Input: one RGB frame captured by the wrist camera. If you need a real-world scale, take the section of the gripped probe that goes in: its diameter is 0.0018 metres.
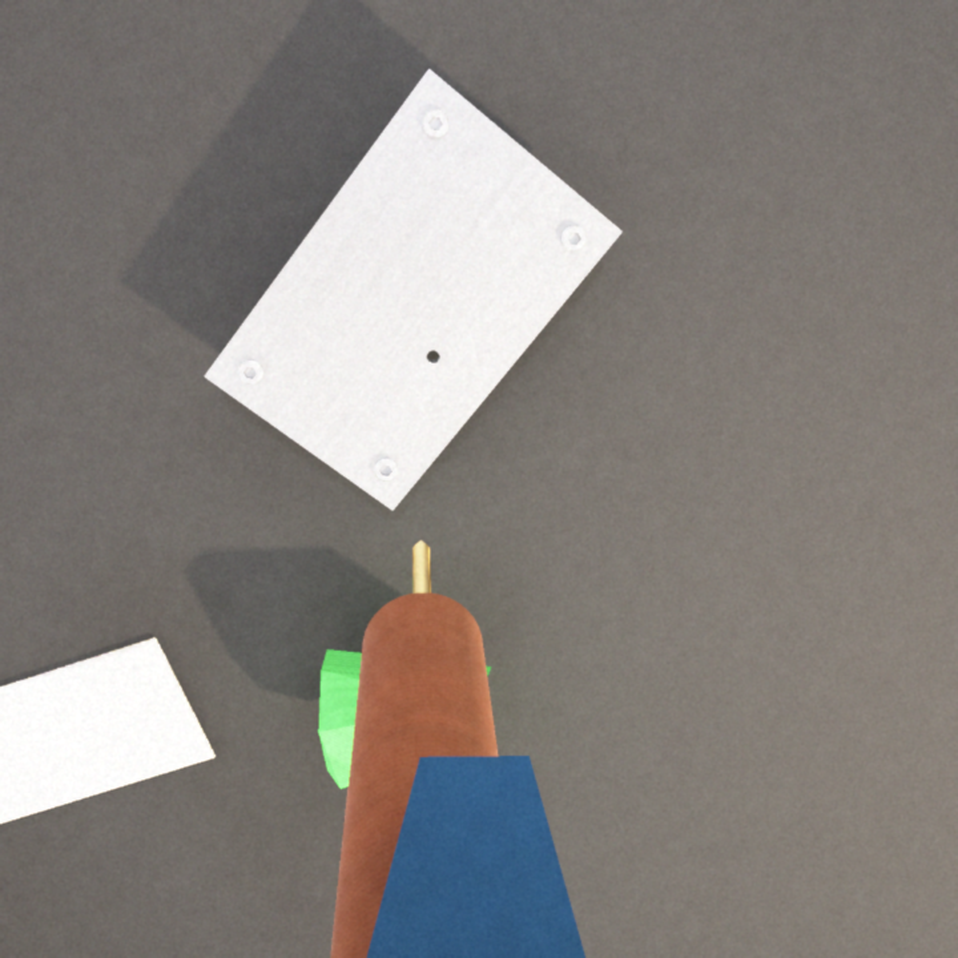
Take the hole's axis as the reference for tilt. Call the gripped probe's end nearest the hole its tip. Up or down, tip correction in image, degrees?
Up 3.3°
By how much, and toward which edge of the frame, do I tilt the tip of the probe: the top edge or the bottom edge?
3.3° toward the top edge
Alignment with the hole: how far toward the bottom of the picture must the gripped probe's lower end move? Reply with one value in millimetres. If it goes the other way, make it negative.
-4
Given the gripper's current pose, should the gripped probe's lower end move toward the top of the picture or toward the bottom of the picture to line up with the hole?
up
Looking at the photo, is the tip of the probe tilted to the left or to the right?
To the left.
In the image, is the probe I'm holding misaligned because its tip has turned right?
No
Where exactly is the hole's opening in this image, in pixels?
[433, 357]
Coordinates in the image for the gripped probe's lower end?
[421, 541]
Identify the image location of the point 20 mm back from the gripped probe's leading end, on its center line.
[422, 618]
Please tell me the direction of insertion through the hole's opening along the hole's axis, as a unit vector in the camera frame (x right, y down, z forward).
[-0.03, -0.35, 0.94]
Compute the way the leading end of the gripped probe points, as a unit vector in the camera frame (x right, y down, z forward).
[-0.06, -0.30, 0.95]
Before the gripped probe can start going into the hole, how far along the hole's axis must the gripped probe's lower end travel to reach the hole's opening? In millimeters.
Hard to tell from nearly end-on: roughly 59 to 77 mm. A side view would help.
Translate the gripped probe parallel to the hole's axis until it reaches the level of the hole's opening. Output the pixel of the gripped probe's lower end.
[431, 382]
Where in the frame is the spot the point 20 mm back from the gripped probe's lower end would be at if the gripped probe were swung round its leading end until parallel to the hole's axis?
[415, 629]
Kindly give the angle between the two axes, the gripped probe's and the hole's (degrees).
3.9
